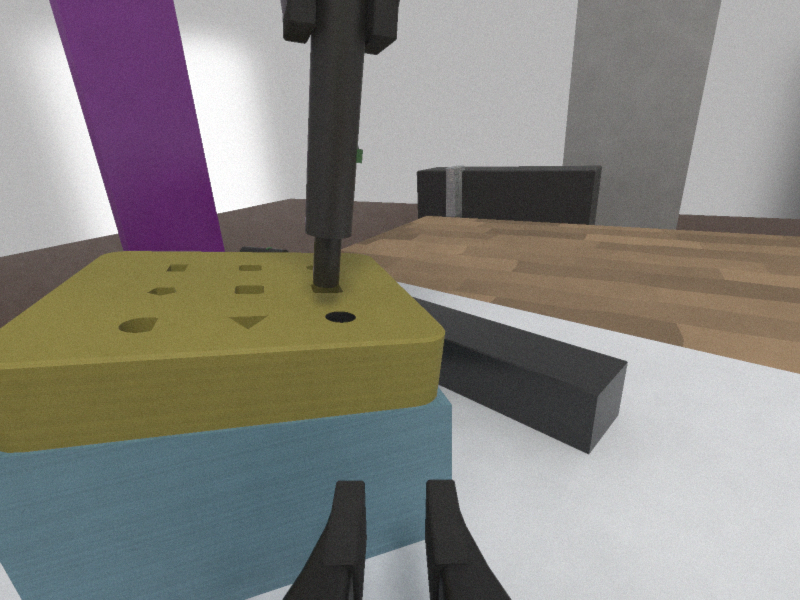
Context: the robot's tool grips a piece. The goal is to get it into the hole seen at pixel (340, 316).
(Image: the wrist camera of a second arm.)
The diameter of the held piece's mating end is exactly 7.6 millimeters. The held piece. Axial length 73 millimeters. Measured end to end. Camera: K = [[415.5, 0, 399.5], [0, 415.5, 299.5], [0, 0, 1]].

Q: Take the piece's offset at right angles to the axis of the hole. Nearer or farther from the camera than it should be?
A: farther
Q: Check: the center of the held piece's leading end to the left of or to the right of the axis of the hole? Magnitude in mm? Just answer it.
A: left, 4.5 mm
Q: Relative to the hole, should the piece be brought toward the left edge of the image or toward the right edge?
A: It should be brought toward the right edge.
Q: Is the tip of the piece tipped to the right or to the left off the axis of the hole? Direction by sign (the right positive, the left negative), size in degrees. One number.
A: -1.3
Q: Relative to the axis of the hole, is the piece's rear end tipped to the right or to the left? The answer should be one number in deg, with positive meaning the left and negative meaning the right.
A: -1.3
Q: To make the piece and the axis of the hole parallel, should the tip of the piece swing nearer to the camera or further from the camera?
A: nearer
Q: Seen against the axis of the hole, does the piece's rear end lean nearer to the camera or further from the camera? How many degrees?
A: nearer, 1.7 degrees
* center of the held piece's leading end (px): (325, 283)
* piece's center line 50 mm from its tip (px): (335, 95)
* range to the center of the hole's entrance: 11.9 cm
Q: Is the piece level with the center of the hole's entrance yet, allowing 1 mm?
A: no
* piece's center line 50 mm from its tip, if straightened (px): (331, 95)
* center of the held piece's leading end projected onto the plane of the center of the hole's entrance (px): (325, 307)
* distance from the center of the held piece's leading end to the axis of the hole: 8.7 mm
